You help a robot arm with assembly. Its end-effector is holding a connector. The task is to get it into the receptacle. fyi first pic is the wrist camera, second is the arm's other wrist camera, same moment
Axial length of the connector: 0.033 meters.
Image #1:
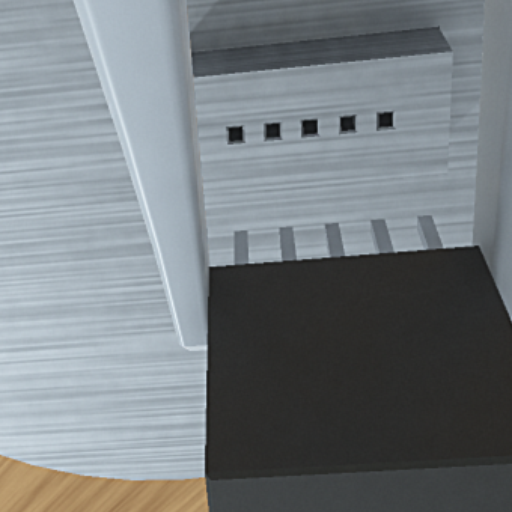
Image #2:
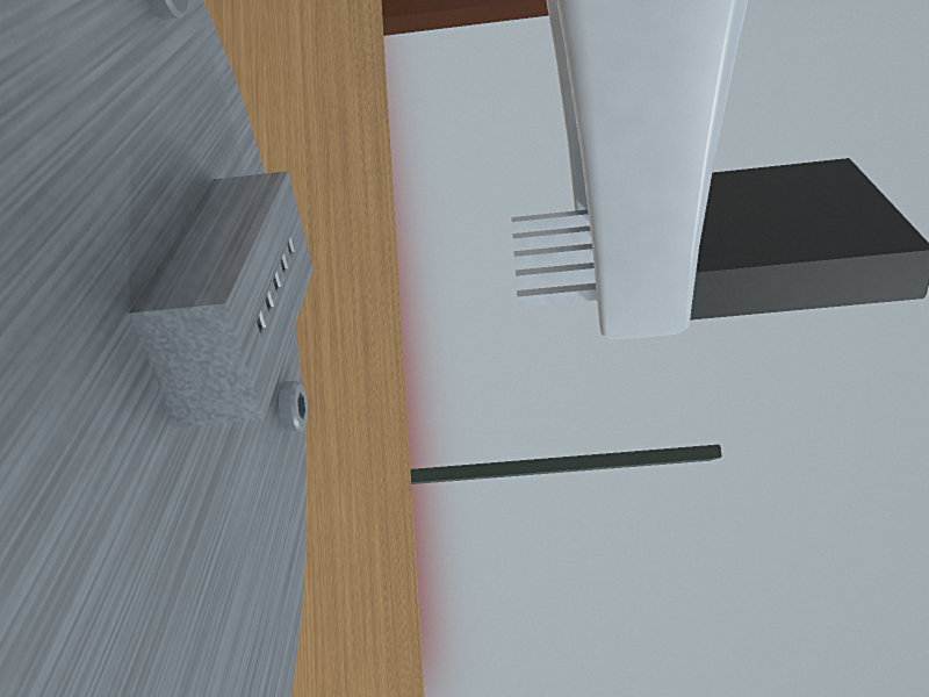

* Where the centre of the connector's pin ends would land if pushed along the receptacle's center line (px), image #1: (311, 127)
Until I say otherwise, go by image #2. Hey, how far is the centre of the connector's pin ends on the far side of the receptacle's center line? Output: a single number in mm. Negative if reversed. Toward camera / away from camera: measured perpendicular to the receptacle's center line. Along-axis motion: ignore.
0.1
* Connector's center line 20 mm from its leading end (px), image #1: (358, 367)
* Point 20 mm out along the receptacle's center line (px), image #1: (327, 217)
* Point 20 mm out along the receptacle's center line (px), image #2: (489, 262)
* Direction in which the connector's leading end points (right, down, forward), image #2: [-0.99, 0.09, 0.08]
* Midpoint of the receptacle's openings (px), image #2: (277, 283)
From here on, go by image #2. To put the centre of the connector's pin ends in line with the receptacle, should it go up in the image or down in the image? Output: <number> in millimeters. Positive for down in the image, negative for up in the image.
0.1
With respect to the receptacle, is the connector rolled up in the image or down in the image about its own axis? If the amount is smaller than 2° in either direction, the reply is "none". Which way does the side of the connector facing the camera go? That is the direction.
none
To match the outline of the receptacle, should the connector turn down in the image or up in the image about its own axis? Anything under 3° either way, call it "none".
none
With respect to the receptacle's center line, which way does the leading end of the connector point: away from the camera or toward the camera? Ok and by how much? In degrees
0°
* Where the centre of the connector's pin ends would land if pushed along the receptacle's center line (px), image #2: (277, 282)
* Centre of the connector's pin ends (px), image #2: (514, 258)
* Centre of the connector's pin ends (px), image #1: (331, 229)
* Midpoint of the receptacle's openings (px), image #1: (310, 127)
